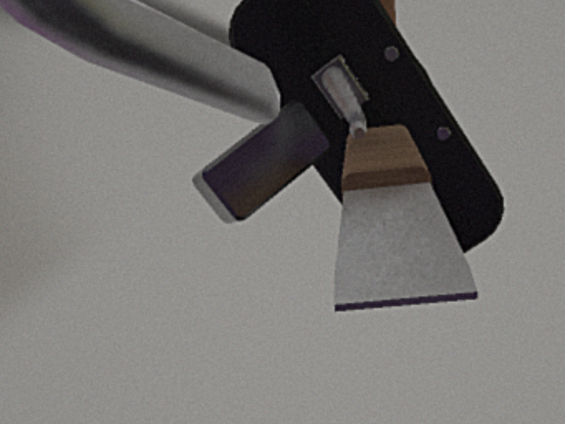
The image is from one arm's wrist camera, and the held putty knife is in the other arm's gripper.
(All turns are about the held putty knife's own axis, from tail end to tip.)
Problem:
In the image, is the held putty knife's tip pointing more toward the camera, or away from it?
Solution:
toward
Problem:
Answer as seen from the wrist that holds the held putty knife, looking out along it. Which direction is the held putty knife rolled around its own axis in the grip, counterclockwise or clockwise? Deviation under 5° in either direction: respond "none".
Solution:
counterclockwise
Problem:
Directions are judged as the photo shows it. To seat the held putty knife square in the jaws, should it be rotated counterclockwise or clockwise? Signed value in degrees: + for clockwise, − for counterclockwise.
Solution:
-29
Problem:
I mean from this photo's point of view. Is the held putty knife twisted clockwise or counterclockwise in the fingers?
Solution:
clockwise
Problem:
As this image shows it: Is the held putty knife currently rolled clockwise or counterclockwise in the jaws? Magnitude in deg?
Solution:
clockwise, 29°
